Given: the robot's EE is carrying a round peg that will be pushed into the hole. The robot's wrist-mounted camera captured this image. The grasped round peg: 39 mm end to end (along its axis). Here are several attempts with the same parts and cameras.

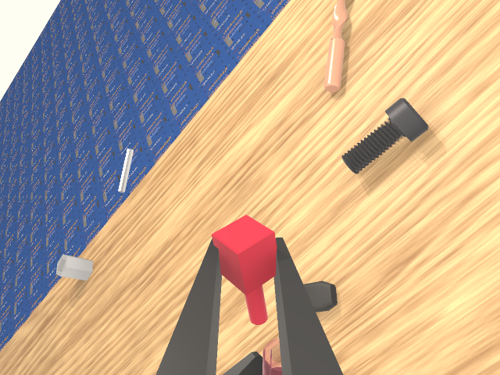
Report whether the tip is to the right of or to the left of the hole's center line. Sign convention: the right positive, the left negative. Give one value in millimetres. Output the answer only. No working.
-8.6

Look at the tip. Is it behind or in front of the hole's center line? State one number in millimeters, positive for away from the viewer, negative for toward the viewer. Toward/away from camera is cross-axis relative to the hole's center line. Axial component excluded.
+4.6

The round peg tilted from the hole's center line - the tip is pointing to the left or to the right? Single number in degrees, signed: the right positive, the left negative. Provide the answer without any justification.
+8
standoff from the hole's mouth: 12.1 mm

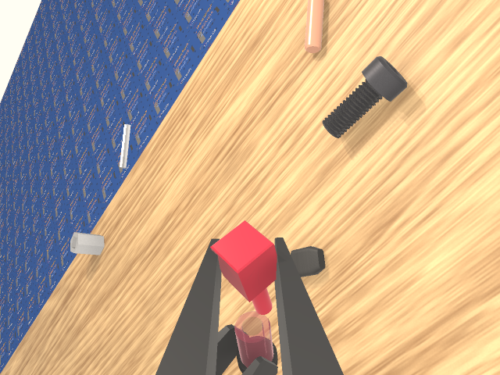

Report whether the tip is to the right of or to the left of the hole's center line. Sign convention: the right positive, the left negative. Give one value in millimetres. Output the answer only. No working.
+5.4

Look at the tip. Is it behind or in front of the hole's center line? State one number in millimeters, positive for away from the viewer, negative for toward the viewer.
+0.9

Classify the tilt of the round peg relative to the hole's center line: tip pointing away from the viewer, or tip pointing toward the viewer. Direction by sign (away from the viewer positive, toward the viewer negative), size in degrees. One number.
+7

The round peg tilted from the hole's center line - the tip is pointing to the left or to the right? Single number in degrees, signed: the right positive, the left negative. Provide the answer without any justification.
+7
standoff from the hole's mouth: 8.9 mm
